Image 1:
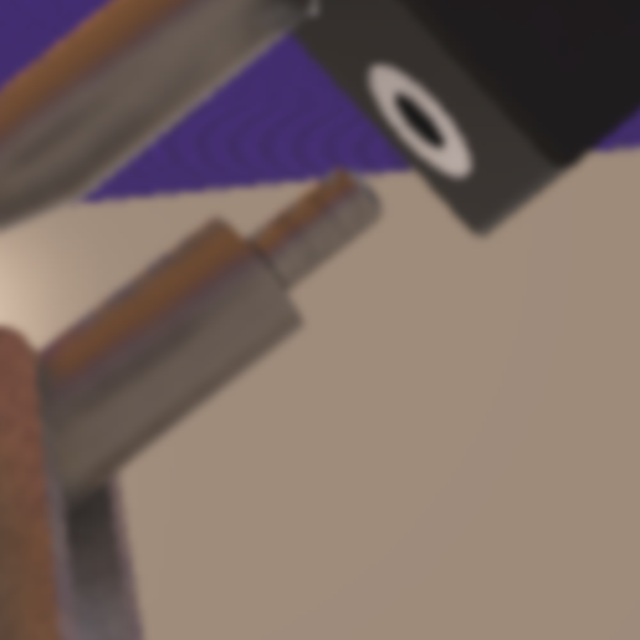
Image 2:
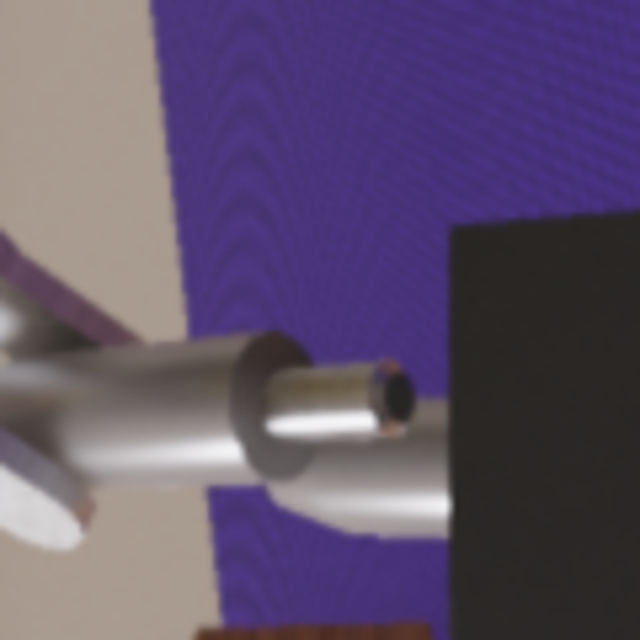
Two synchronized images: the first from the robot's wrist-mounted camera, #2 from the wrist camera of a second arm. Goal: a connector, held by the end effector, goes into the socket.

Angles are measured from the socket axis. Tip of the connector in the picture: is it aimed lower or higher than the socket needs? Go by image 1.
lower

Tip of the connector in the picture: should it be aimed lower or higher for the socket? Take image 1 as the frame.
higher

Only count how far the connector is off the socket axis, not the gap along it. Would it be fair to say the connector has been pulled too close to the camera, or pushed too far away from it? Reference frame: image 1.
pulled

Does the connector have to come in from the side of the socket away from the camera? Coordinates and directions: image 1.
No

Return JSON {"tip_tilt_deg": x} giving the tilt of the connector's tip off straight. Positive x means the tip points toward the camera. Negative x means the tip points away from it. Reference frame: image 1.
{"tip_tilt_deg": 3}
